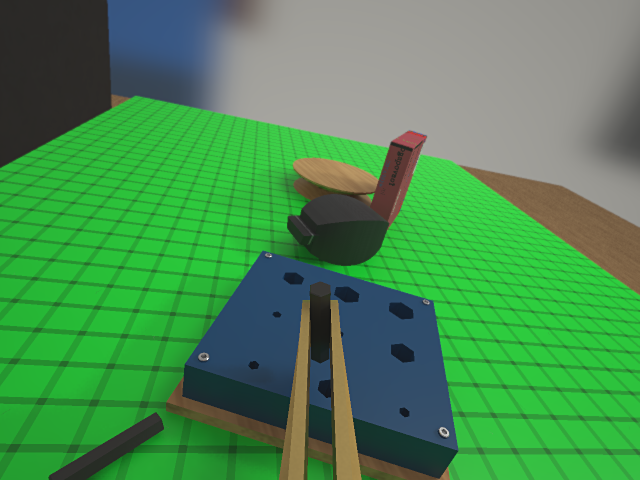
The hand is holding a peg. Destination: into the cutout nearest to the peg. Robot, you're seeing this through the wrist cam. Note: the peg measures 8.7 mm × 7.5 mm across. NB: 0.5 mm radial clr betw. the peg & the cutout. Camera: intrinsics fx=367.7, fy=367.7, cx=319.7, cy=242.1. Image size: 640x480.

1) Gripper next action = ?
Swing the peg's tail end 11° right and 8° farther from the camera, pivoting on its tip. Roll it 11° clockwise, as seen from its tail end. Move the peg 7.5 mm right and 3.9 mm closer to the camera. Then slide it straight in.
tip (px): (320, 355)
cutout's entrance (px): (328, 388)
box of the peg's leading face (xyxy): [311, 347, 329, 363]
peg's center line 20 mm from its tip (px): (320, 321)
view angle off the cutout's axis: 42°
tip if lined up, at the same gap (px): (335, 368)
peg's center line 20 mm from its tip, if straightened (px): (331, 318)
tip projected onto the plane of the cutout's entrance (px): (313, 375)
